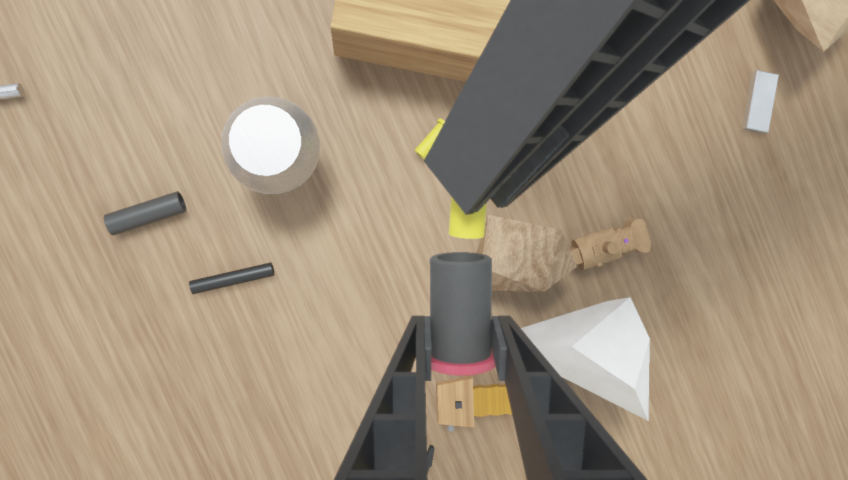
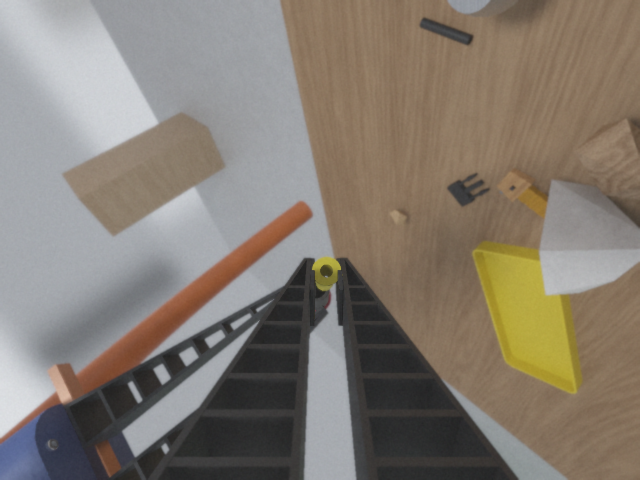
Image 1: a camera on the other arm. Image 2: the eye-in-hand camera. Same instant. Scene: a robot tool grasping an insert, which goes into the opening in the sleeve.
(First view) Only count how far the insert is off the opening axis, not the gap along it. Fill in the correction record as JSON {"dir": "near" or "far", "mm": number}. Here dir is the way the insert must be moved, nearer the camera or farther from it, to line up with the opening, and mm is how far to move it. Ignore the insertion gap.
{"dir": "near", "mm": 4.5}
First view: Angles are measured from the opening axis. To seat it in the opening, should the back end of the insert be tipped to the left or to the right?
left
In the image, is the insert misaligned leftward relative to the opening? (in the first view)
No
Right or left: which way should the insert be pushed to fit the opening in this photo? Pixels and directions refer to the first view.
It should be pushed to the left.
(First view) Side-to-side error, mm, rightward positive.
1.3 mm
